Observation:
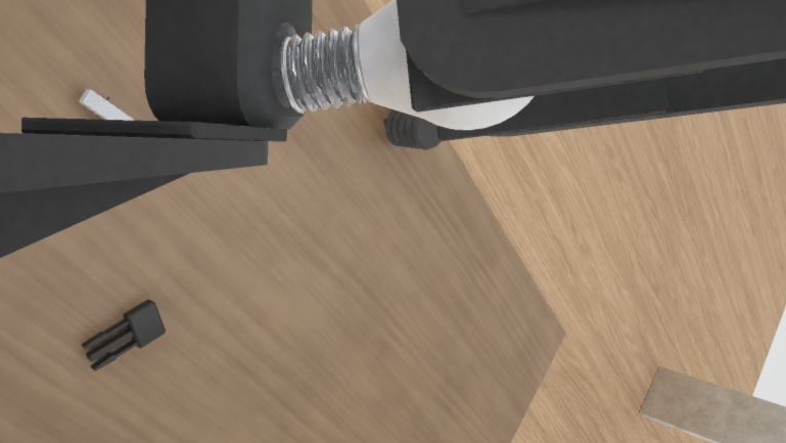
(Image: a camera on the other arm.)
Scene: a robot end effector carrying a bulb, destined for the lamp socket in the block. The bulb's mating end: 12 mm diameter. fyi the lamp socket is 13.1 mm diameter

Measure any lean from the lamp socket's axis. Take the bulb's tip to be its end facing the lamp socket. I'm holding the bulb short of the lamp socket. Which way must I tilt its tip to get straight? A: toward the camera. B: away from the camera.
B

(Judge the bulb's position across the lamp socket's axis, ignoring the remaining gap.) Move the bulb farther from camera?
Yes

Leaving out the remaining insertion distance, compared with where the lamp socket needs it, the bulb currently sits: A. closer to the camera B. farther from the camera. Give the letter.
A

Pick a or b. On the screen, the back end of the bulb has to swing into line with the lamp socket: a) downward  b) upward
a

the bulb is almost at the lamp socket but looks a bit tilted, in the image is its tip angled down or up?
its tip is angled down.

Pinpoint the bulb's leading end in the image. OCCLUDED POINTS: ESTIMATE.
[292, 75]

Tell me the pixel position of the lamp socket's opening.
[287, 64]

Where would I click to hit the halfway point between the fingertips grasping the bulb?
[419, 51]

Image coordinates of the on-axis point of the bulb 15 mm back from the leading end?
[389, 59]

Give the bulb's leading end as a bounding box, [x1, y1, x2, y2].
[279, 37, 304, 112]

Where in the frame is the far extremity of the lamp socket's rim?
[301, 65]

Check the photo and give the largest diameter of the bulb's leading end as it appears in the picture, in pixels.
76 px

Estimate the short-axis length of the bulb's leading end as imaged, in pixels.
23 px

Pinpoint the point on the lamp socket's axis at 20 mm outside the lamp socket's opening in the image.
[413, 64]

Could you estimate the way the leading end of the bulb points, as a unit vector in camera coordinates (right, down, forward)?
[-0.96, 0.12, 0.27]

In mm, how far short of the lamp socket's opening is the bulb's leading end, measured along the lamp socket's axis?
1.9 mm

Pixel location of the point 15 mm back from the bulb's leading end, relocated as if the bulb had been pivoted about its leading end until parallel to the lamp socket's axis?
[389, 75]

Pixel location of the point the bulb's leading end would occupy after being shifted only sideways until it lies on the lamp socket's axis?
[298, 64]

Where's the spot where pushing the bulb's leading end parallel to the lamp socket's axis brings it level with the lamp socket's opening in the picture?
[280, 75]
